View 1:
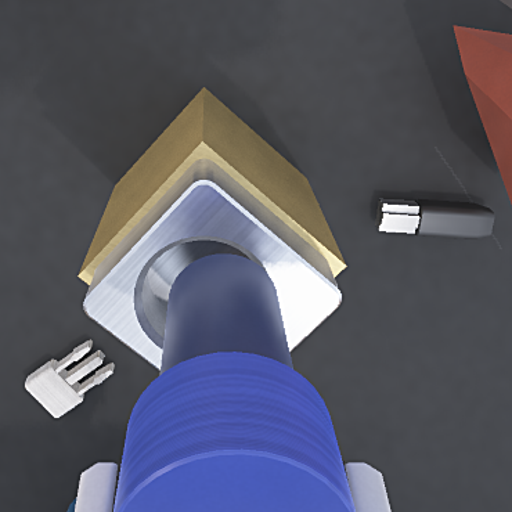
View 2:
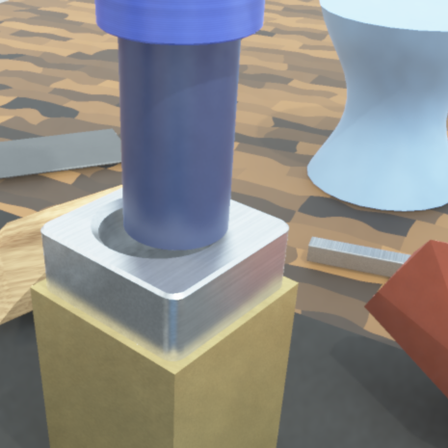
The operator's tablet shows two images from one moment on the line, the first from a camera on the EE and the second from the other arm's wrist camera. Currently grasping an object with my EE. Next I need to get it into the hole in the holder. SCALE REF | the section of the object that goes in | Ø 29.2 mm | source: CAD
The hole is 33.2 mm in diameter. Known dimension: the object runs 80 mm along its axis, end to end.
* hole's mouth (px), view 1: [204, 301]
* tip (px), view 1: [223, 304]
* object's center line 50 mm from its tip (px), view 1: [229, 428]
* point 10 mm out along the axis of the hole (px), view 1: [203, 320]
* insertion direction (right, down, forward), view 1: [0.00, -0.31, 0.95]
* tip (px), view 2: [176, 222]
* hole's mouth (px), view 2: [157, 223]
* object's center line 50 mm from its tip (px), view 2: [179, 37]
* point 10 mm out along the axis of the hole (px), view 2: [157, 190]
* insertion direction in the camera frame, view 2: [-0.01, 0.82, 0.57]
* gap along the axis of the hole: 0.6 mm
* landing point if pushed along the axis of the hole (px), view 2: [176, 224]
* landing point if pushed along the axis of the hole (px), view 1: [223, 303]
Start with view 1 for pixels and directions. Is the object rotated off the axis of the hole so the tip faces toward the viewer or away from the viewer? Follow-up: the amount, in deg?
0 degrees
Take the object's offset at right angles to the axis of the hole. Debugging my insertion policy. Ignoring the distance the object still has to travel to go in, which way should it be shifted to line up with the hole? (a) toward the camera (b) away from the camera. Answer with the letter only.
a
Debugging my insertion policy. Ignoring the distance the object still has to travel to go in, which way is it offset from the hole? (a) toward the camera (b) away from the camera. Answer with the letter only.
b
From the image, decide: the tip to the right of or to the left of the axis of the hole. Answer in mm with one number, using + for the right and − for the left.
5.1
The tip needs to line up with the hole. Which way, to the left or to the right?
left
